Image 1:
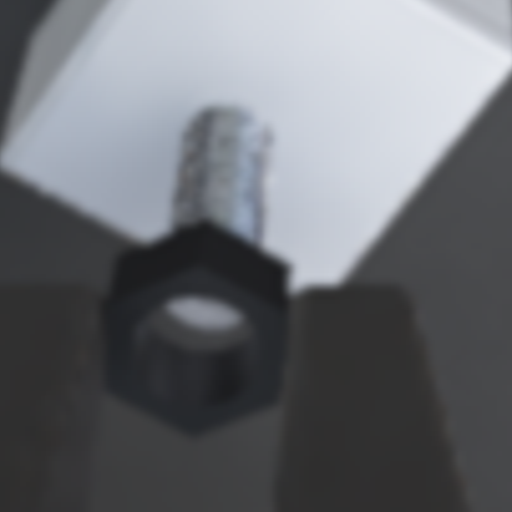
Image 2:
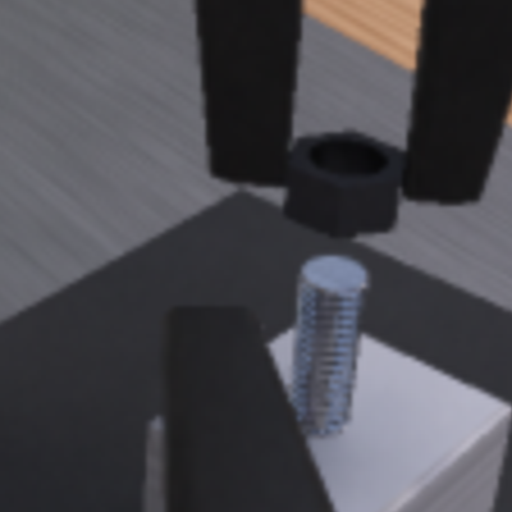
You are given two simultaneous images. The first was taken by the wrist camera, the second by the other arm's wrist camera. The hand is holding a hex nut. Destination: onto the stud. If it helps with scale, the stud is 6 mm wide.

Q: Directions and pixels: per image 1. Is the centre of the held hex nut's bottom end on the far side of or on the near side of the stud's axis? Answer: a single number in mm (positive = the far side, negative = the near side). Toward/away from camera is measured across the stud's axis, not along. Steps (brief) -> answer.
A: Image 1: leading end at (203, 299), stud at (210, 289)
Image 2: leading end at (341, 210), stud at (335, 273)
Let g be the gap along the axis, d the offset away from image 1's camera, and s the offset to the right in image 1
s ≈ -0.3 mm
In image 1 it looks 0.6 mm out along the axis: 0.59 g + 0.8 d = 0.6
In image 2 it looks 5.4 mm out along the axis: 0.84 g - 0.53 d - 0.06 s = 5.4
Solving: g = 4.7 mm, d = -2.7 mm
Answer: -2.7
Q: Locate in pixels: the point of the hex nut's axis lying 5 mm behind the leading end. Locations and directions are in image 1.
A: (196, 353)
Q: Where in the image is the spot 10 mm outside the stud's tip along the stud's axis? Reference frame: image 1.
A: (197, 401)
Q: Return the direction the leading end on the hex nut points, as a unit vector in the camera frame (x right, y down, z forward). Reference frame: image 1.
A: [0.00, -0.43, 0.90]
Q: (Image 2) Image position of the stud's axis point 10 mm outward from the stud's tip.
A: (347, 172)
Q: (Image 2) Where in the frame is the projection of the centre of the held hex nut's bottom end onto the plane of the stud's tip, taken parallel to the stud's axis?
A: (336, 256)
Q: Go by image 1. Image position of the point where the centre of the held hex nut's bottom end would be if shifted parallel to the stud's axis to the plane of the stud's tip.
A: (209, 249)
